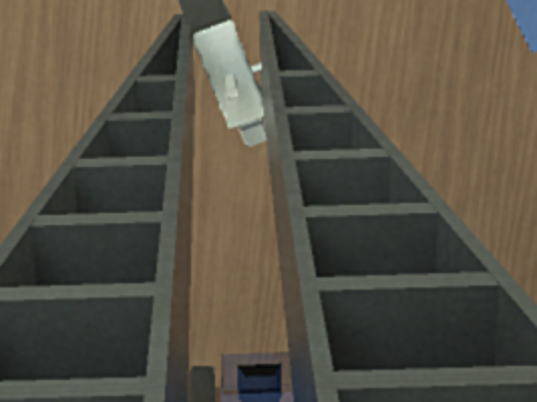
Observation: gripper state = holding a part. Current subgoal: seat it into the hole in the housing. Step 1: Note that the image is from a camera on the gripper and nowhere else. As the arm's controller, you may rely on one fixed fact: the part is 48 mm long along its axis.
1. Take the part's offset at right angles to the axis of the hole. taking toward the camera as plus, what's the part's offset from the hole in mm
-53.5 mm

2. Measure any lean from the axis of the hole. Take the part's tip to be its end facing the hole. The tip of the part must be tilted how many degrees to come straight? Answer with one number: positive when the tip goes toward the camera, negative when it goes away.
-3°

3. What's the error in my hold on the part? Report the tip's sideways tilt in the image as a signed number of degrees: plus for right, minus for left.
19°
